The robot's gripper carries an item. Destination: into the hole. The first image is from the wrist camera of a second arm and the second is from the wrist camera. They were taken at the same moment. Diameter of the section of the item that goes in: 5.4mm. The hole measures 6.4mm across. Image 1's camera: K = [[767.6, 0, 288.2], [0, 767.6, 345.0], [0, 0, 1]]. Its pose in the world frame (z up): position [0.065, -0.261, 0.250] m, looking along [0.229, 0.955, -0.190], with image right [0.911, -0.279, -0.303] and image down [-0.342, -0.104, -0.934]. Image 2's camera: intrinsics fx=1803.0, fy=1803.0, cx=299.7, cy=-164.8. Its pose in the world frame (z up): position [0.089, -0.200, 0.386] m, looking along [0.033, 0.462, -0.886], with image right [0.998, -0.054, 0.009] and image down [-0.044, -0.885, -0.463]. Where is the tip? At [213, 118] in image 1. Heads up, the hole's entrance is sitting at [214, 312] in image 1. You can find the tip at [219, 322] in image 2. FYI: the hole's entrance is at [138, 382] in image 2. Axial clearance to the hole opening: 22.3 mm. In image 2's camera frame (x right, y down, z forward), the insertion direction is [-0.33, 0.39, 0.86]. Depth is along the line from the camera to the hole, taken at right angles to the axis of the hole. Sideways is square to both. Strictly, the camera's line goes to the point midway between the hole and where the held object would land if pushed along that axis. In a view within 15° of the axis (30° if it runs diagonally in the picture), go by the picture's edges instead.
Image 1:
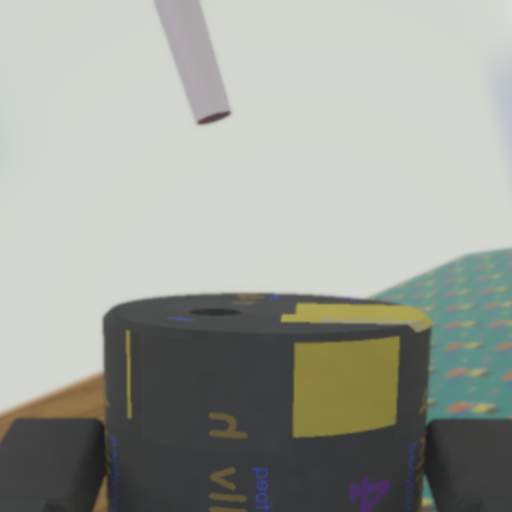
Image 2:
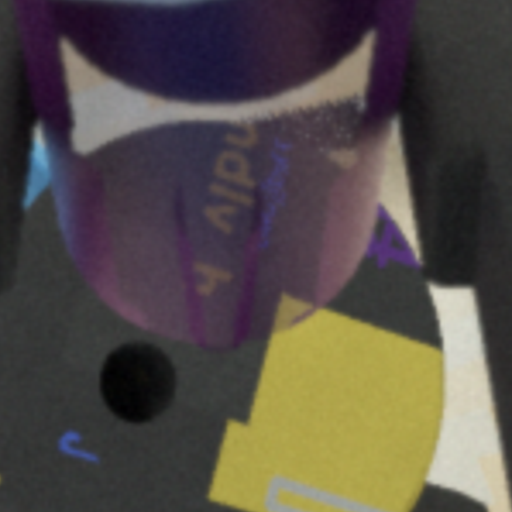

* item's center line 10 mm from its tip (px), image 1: [186, 32]
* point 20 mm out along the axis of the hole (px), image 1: [215, 138]
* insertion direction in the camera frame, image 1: [-0.02, 0.98, 0.17]
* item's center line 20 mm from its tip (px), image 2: [218, 215]
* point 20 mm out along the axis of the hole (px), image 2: [209, 344]
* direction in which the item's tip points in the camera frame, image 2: [-0.03, 0.55, 0.84]
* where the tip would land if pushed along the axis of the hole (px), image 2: [138, 366]
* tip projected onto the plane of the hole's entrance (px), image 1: [213, 310]

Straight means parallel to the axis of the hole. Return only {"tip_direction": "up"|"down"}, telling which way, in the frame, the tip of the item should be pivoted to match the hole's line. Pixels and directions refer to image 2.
{"tip_direction": "up"}

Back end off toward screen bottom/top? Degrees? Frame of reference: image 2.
Toward screen top, 16°

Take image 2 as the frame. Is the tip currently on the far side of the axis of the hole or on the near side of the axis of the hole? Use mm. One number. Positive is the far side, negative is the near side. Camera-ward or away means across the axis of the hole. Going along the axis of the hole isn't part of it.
1

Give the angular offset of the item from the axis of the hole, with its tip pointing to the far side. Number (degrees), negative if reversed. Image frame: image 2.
11

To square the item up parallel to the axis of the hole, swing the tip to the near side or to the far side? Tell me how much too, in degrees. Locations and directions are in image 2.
11° to the near side

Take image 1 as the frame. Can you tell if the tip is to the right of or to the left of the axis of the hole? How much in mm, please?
0 mm
